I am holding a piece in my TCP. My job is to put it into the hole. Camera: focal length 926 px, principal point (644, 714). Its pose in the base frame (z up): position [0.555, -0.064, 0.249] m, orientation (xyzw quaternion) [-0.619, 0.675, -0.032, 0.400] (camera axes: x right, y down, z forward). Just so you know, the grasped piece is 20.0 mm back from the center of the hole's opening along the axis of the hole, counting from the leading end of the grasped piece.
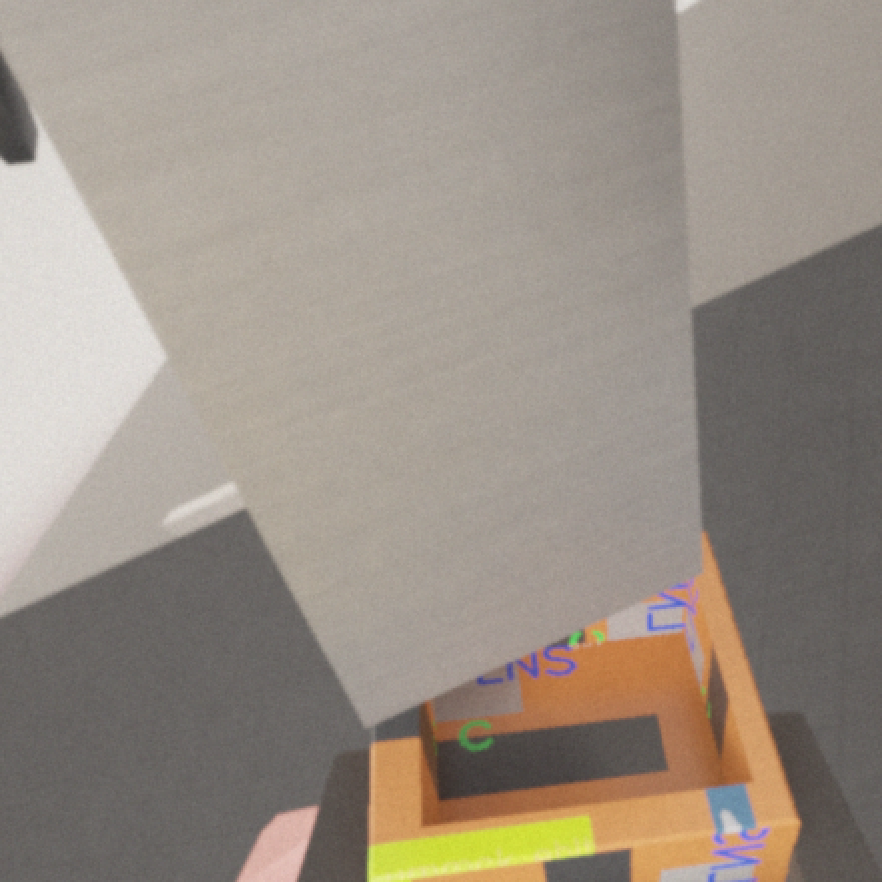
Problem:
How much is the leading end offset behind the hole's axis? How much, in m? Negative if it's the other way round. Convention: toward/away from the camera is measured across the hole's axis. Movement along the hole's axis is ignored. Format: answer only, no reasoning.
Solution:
0.0054
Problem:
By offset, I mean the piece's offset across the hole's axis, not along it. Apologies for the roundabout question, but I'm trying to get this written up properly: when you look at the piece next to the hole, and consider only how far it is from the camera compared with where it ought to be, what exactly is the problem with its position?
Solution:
It's too far from the camera
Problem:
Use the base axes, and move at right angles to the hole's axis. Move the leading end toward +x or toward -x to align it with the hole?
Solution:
-x
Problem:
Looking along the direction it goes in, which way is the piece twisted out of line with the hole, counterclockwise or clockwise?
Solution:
It's twisted 20° counterclockwise out of line.
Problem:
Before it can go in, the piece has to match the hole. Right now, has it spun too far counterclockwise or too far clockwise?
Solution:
counterclockwise
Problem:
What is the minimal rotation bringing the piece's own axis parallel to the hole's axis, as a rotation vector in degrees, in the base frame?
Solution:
[5, 1, 0]
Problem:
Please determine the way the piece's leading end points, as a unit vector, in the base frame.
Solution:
[-0.03, 0.42, -0.90]
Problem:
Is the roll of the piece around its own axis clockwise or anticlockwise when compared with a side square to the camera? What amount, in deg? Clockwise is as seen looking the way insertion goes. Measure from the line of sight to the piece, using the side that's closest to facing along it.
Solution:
anticlockwise, 11°
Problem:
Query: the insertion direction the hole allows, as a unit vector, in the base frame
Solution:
[-0.06, 0.51, -0.86]
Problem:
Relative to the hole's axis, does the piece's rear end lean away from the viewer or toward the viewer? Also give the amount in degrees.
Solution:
0°
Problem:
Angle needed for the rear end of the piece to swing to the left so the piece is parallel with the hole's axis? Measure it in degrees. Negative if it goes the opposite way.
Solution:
-6
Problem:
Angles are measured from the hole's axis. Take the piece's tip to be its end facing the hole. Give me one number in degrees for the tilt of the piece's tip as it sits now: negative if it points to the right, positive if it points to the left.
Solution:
-6°
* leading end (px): (471, 541)
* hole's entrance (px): (571, 679)
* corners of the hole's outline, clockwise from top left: (416, 592), (689, 562), (754, 782), (421, 827)
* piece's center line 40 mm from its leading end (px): (358, 171)
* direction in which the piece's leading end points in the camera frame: [0.08, 0.61, 0.79]
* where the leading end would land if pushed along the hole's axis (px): (492, 658)
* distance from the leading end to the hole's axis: 0.0113 m
